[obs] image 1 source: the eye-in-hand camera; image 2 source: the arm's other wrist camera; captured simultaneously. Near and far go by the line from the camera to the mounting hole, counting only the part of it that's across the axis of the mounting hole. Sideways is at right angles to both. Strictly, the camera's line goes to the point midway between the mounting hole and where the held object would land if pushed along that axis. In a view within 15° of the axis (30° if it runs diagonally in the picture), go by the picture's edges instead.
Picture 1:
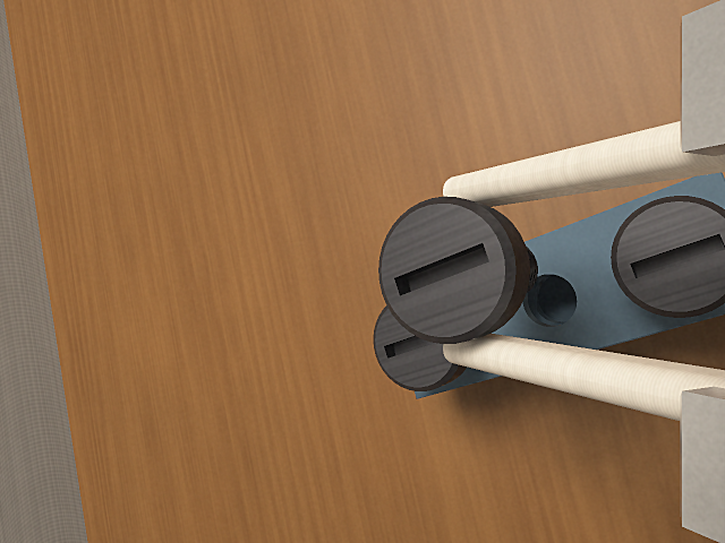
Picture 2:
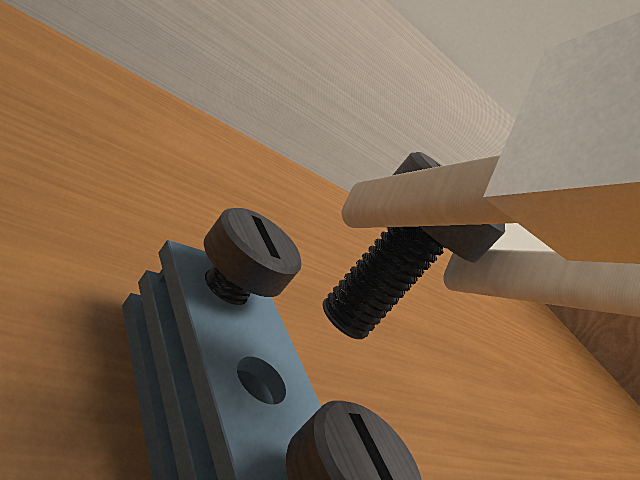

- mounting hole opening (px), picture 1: (549, 300)
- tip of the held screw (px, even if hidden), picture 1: (510, 269)
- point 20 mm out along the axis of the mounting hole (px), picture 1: (533, 304)
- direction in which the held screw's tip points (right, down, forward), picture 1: [0.51, 0.00, 0.86]
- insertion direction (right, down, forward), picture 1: [0.50, 0.00, 0.87]
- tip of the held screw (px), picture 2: (343, 319)
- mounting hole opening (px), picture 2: (261, 379)
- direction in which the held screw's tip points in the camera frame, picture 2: [-0.60, 0.74, 0.31]
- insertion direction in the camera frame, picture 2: [-0.60, 0.73, 0.33]
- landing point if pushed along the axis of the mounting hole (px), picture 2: (288, 380)
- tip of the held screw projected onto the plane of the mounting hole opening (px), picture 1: (534, 269)
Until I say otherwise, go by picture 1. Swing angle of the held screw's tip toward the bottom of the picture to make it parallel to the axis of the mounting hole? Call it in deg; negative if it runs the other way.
0
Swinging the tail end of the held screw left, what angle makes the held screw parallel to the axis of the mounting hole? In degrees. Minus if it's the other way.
-1
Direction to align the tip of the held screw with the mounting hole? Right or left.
right
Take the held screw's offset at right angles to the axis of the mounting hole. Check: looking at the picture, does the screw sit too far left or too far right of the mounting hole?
Too far left
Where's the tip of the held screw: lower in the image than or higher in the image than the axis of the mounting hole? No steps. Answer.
higher
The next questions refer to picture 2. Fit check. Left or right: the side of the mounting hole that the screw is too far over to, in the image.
Right
